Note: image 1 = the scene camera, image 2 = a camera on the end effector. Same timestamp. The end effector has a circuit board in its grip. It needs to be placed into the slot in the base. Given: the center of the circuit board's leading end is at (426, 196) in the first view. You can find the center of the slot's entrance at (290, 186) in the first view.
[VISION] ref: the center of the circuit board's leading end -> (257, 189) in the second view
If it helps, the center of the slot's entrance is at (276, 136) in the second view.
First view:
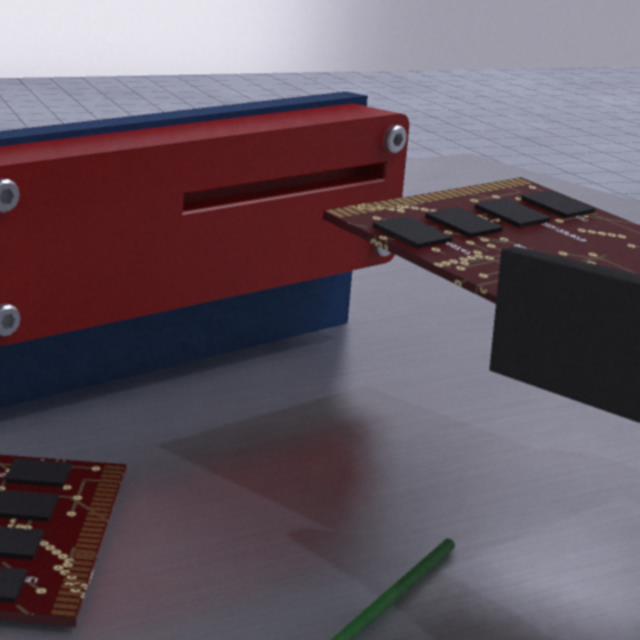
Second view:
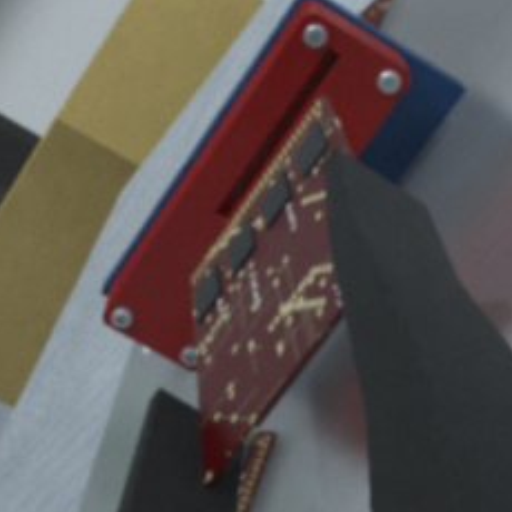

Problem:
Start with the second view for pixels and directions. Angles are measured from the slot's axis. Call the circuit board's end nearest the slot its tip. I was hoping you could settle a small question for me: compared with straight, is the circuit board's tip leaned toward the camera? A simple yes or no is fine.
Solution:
Yes

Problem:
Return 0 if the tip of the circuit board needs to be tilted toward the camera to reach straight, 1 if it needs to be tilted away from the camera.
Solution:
1

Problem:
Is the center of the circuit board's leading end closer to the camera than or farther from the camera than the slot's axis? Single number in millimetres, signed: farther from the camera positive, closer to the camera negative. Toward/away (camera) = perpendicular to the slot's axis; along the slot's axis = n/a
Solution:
-2.7

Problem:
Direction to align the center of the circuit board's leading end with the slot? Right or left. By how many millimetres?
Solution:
right, 4.8 mm

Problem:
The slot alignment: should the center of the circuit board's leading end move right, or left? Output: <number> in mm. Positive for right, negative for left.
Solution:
4.8
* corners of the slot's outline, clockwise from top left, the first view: (184, 194), (386, 162), (384, 179), (184, 212)
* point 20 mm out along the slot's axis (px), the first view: (356, 204)
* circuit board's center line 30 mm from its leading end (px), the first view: (550, 251)
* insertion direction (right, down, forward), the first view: [-0.58, -0.32, 0.75]
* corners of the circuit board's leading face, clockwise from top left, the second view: (319, 96), (325, 99), (198, 277), (192, 274)
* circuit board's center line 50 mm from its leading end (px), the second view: (285, 326)
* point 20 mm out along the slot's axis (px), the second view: (276, 167)
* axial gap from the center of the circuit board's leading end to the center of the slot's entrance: 38.6 mm
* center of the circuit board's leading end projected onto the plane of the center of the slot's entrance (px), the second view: (259, 127)
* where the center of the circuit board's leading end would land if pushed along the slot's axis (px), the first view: (291, 161)
